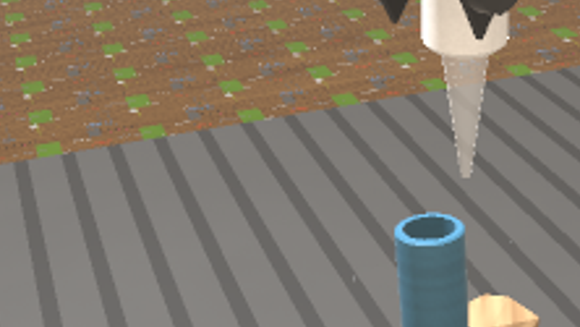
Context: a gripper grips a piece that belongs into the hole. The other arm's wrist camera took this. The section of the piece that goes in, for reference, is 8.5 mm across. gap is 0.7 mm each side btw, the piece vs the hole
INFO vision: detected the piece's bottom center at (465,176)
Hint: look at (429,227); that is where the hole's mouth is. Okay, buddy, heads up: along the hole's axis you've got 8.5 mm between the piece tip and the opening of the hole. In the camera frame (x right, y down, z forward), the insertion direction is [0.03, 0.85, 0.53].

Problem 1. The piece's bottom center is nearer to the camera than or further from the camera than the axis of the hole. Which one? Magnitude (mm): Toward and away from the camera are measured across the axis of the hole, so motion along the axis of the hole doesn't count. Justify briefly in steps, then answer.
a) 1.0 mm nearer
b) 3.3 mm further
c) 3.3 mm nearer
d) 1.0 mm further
Bottom at (465,176), hole at (429,227)
Gap along the axis ≈ 8.5 mm
Pushed straight in, it lands at (467,218)
Its miss has a component of 7.8 px further from the camera
Scale that way ≈ 2.35 px/mm
Offset = 7.8 / 2.35 = 3.3 mm
Answer: b

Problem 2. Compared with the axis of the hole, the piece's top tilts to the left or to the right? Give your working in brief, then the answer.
Bottom at (465,176)
20 mm back along its center line: (465,72)
If it were straight, that would be at (461,69)
The difference has a component of 3.8 px to the right
At about 5.75 px/mm, that's 3.8 / 5.75 = 0.7 mm
Its top leans asin(0.7 / 20) = 2° that way, so its bottom points to the left
Answer: Right

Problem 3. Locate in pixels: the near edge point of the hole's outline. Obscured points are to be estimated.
(429,239)

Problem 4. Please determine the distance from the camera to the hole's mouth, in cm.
22.3 cm

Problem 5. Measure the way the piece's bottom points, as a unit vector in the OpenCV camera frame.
[0.00, 0.80, 0.59]
